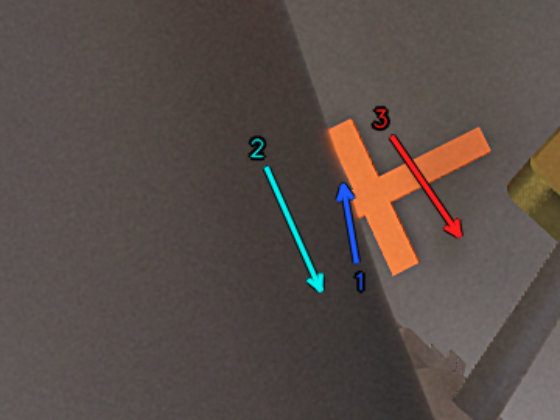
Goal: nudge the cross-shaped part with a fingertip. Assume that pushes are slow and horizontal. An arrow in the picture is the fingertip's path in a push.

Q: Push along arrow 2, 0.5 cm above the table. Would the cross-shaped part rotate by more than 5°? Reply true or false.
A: true

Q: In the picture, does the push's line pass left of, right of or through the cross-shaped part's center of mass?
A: Left of it

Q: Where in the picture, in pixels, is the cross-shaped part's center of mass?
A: (372, 195)

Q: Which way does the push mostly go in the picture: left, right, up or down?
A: down

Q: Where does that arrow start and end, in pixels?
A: From (266, 168) to (320, 289)
